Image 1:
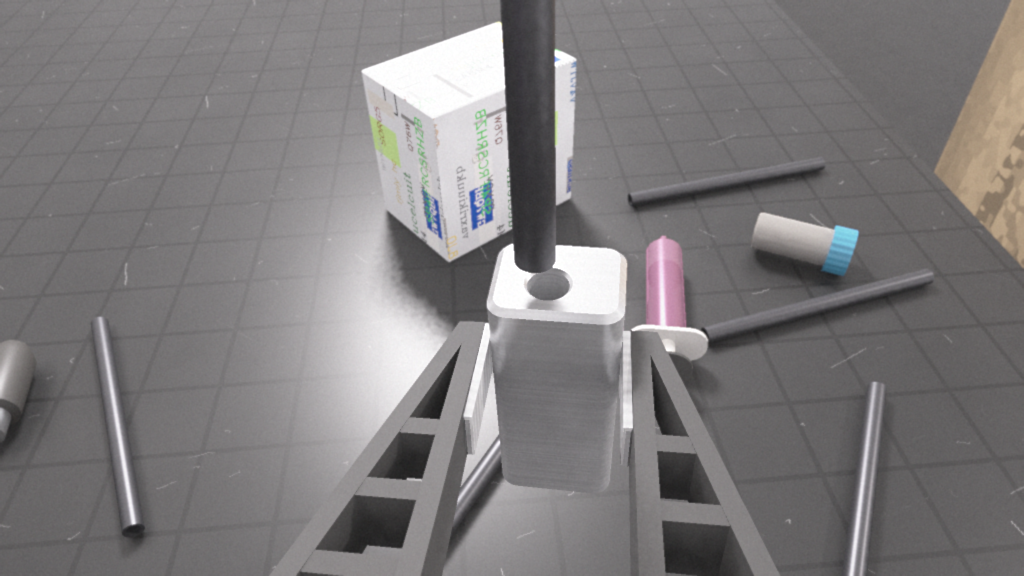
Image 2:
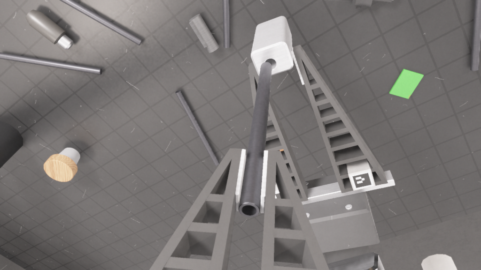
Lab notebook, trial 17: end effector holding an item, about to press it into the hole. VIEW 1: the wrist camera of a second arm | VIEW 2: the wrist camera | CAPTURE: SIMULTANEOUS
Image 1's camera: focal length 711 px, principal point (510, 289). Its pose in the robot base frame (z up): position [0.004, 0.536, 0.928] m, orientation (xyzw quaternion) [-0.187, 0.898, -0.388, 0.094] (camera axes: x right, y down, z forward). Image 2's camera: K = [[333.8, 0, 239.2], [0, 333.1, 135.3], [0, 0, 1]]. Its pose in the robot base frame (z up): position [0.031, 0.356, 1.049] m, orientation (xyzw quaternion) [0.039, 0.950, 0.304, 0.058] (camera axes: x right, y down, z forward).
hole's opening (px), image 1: (548, 283)
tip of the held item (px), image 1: (534, 259)
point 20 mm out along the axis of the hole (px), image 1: (547, 193)
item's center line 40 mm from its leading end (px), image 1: (528, 43)
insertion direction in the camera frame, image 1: [0.05, 0.73, 0.68]
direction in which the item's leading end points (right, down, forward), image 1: [0.05, 0.74, 0.67]
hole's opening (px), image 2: (270, 64)
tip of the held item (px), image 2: (266, 67)
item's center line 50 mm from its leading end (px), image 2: (261, 105)
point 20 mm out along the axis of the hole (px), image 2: (269, 77)
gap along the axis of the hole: 4.8 mm
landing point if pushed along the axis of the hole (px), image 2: (266, 64)
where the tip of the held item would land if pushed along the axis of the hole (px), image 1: (535, 279)

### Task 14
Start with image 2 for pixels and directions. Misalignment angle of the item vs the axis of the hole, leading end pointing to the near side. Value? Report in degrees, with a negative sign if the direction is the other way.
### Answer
-1

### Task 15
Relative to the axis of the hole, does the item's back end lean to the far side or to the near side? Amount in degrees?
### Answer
near side, 1°

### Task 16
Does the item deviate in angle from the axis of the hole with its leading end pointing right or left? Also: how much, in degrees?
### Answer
right, 1°

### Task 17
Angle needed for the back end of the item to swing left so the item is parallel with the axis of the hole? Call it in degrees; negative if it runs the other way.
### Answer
-1

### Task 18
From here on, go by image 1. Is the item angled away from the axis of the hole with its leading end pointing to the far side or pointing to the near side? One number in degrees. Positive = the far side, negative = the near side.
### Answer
-1
